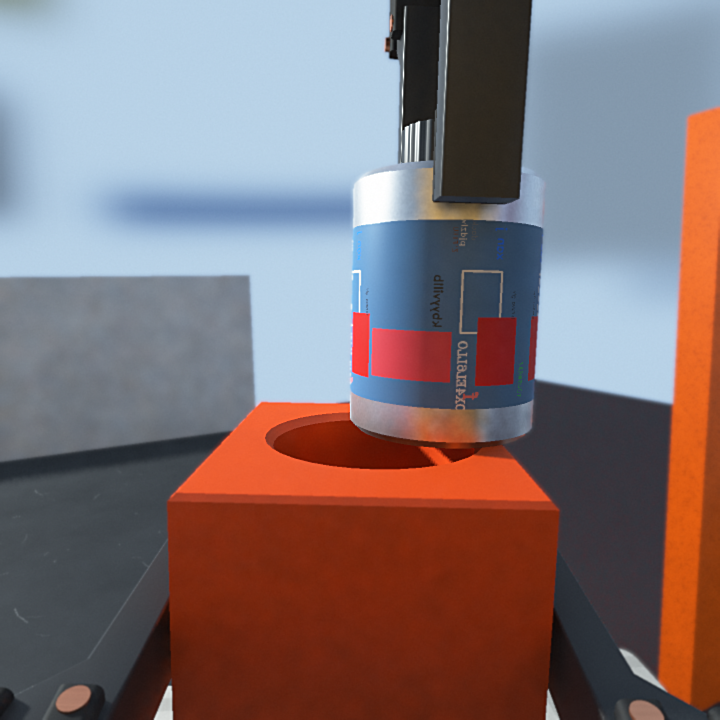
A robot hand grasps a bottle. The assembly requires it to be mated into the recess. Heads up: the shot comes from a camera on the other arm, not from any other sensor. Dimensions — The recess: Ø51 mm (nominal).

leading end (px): [438, 425]
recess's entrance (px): [373, 435]
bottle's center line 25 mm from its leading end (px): [442, 335]
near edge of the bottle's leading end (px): [443, 448]
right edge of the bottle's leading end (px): [522, 428]
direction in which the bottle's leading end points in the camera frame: [-0.02, 0.99, 0.12]
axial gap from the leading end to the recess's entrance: 0.2 mm
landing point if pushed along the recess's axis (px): [438, 426]
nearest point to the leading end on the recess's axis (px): [373, 434]
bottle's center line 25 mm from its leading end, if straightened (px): [442, 335]
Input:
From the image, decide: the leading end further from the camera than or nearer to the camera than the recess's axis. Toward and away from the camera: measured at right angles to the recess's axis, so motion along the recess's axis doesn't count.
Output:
further
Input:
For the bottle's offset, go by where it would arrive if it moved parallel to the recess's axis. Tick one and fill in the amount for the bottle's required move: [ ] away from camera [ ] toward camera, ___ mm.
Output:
Toward camera, 12.4 mm
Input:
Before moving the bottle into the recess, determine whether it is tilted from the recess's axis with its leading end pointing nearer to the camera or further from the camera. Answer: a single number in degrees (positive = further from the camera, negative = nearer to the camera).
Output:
0
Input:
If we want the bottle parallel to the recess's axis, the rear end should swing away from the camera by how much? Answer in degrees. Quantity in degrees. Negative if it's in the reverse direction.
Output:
0
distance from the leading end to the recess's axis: 21.2 mm
